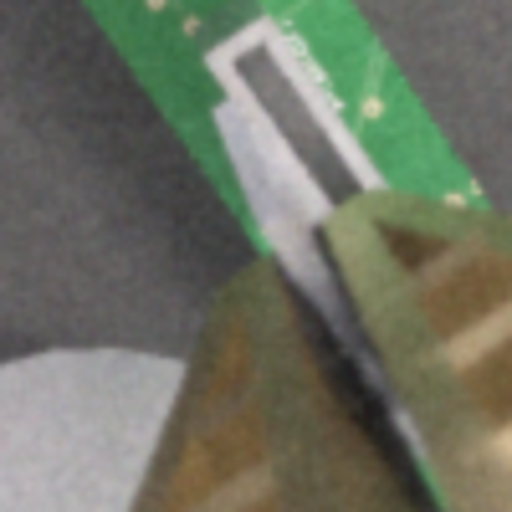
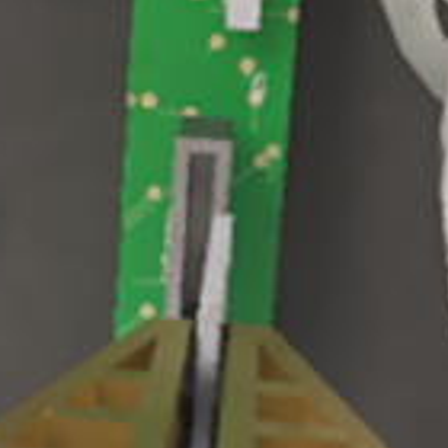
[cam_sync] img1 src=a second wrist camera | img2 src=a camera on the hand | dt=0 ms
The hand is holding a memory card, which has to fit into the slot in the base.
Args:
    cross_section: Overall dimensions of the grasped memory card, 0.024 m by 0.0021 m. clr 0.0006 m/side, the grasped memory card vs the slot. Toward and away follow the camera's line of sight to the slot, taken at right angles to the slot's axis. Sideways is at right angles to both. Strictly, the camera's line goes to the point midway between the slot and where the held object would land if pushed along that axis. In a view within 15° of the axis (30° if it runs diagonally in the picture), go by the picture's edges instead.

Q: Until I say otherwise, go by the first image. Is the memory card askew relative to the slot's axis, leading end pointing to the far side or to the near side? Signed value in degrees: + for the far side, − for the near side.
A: 0
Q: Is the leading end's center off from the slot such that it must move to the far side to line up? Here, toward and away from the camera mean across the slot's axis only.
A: yes
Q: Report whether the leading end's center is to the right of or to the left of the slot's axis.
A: left
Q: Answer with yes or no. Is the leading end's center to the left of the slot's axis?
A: yes
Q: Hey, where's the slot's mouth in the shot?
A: (321, 159)
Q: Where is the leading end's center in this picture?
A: (302, 215)
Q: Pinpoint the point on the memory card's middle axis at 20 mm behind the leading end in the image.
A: (342, 298)
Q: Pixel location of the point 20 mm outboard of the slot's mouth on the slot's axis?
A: (359, 225)
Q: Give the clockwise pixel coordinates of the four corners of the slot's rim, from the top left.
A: (232, 62), (261, 42), (408, 254), (379, 273)
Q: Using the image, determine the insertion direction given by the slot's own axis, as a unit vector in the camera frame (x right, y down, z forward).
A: [0.00, -0.17, 0.98]
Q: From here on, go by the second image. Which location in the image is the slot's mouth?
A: (196, 246)
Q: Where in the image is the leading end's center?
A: (216, 308)
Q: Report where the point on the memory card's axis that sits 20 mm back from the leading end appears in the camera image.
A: (209, 365)
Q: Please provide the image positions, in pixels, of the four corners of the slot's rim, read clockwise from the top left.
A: (190, 153), (215, 154), (202, 335), (178, 334)
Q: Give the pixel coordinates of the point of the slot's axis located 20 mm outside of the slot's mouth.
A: (187, 293)
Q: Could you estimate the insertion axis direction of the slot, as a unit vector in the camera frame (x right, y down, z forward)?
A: [0.07, -0.33, 0.94]
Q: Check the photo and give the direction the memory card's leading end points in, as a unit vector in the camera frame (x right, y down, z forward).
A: [0.07, -0.33, 0.94]
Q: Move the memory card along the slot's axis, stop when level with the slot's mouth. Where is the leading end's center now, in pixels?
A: (221, 266)
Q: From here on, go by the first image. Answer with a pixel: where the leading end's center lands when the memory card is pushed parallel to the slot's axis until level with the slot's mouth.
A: (275, 159)
